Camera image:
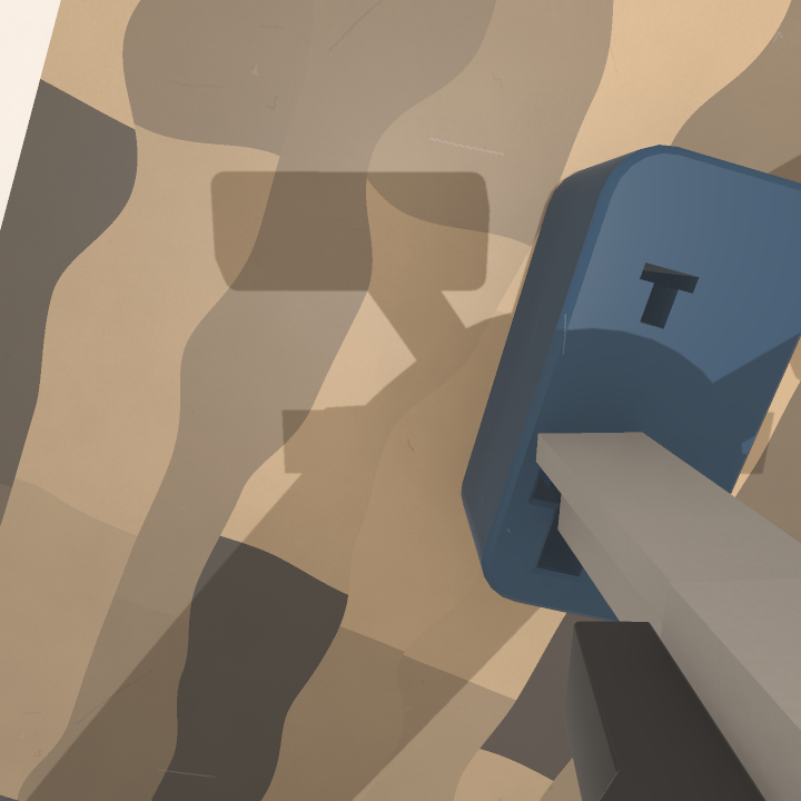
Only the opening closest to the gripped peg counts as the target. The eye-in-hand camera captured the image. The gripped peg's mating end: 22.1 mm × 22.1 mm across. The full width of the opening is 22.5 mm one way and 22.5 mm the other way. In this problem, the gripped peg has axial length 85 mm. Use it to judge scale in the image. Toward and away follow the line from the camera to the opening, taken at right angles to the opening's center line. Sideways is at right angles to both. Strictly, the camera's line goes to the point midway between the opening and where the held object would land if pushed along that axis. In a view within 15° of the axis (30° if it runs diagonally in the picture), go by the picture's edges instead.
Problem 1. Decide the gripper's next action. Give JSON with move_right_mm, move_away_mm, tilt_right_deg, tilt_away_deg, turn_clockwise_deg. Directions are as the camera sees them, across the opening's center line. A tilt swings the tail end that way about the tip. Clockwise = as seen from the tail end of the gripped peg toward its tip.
{"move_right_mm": -7.8, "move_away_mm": 9.4, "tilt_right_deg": -2, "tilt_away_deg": -2, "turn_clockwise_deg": 14}

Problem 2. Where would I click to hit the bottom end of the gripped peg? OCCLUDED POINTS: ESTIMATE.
[583, 480]

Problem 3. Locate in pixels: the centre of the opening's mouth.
[575, 530]

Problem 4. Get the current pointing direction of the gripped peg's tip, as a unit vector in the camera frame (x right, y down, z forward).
[-0.07, -0.28, 0.96]

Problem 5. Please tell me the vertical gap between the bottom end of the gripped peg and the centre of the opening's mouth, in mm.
0.6

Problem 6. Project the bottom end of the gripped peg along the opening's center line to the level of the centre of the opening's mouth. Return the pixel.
[582, 479]

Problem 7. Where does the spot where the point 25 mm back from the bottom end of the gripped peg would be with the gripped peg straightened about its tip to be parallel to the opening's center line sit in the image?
[631, 538]
